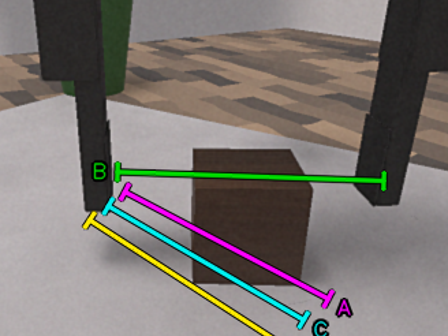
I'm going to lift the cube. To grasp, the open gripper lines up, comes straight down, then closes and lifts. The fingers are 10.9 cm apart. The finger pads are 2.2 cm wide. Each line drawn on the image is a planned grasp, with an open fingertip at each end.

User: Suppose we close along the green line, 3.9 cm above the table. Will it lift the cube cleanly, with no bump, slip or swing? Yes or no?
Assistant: Yes
